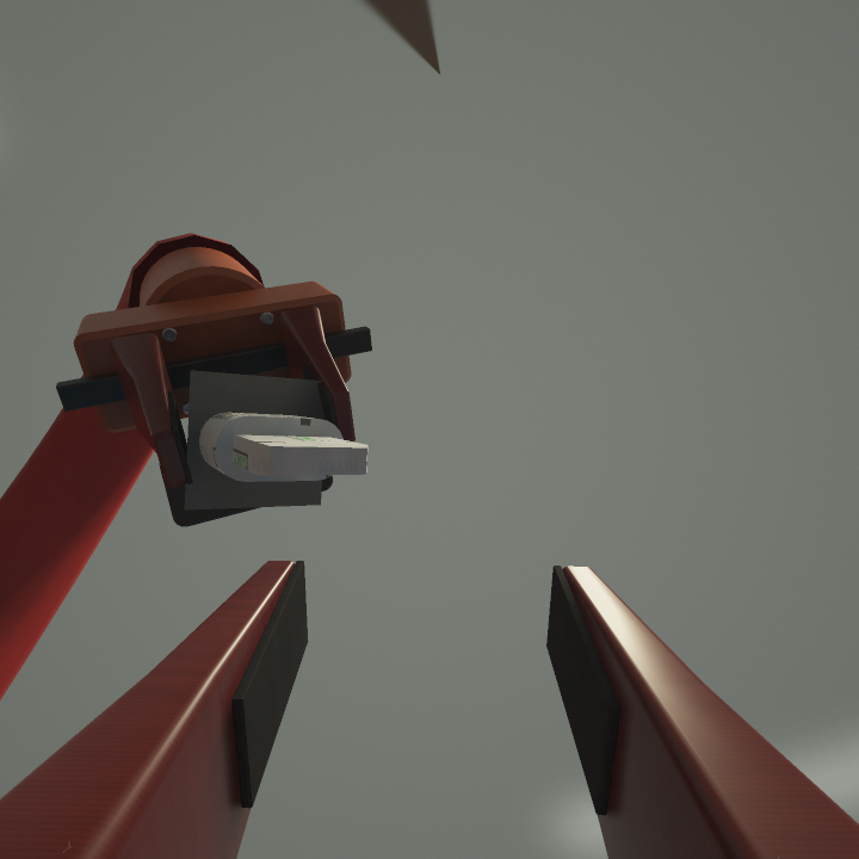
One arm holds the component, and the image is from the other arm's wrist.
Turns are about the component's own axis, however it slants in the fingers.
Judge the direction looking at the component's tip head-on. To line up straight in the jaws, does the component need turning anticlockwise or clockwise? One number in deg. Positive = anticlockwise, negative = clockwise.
16

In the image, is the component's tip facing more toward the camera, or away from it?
toward

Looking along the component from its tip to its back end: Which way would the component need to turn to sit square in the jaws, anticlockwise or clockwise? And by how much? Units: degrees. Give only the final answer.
16 deg anticlockwise

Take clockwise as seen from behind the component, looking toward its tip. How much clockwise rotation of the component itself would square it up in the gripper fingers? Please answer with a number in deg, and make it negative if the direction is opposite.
16
